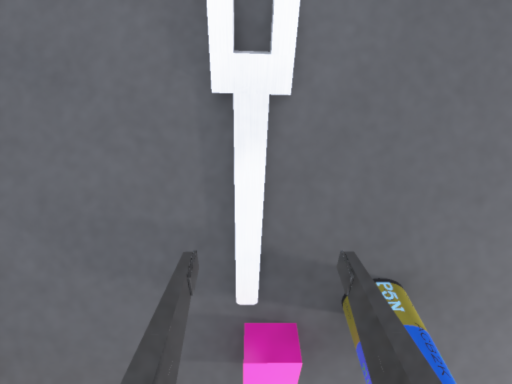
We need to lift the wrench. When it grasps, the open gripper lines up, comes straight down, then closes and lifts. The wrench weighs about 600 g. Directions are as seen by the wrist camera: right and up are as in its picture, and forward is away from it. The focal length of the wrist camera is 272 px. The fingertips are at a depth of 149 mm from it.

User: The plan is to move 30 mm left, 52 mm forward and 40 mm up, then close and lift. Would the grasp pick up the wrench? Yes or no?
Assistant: Yes

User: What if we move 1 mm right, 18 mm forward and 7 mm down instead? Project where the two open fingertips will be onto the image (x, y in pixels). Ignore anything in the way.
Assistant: (206, 263) and (331, 262)

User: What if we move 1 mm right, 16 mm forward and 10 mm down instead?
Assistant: (204, 269) and (331, 269)

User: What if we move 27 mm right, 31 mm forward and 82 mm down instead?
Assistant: (248, 371) and (364, 370)

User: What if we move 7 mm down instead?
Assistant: (198, 272) and (338, 271)

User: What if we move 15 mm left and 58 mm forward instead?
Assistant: (194, 239) and (295, 239)

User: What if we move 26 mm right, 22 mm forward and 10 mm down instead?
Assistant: (247, 266) and (368, 266)

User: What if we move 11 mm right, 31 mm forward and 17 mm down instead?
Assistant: (225, 273) and (341, 272)

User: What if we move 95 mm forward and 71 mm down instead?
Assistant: (220, 311) and (306, 310)
